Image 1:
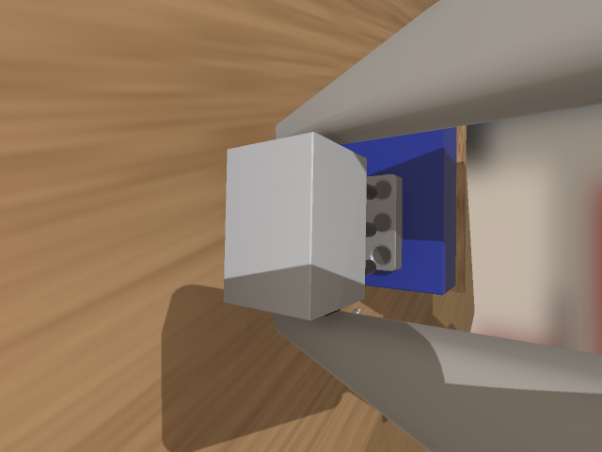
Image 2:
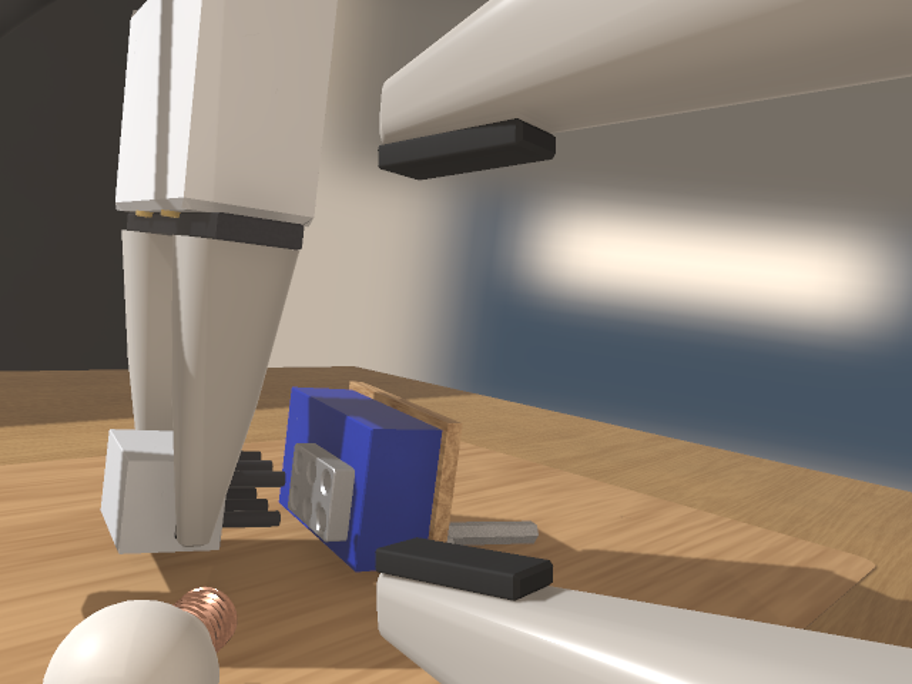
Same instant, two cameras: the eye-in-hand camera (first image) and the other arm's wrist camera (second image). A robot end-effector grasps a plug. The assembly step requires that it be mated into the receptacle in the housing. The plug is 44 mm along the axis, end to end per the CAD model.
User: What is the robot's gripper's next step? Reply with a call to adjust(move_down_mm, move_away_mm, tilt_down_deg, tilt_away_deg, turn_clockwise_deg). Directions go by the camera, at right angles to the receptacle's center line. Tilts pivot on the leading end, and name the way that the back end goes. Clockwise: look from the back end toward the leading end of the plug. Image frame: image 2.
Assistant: adjust(1.2, 3.1, 1, -1, 0)
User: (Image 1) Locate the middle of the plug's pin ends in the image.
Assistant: (353, 229)
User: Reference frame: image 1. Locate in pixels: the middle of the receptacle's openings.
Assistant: (365, 222)
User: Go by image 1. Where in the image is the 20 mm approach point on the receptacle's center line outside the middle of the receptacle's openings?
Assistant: (339, 221)
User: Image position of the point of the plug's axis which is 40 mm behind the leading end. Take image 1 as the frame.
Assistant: (276, 226)
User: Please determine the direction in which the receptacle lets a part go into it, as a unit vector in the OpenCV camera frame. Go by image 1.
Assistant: [0.58, 0.01, 0.81]
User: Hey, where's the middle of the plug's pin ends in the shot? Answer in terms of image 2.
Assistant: (268, 487)
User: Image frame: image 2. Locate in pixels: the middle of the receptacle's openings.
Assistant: (309, 490)
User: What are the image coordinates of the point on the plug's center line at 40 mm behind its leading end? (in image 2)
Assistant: (130, 487)
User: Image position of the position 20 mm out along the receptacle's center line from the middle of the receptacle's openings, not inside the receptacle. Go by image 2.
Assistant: (247, 491)
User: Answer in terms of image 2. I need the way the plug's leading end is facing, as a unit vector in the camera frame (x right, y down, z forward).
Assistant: [0.86, 0.08, 0.51]
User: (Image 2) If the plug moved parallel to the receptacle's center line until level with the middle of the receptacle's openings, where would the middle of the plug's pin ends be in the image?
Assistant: (313, 486)
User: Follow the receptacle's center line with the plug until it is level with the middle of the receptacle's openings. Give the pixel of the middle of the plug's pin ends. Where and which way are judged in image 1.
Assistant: (370, 229)
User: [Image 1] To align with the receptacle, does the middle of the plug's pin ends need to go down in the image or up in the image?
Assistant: up
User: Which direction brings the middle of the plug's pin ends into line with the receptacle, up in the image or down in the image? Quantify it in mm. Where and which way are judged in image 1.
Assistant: up, 2.6 mm
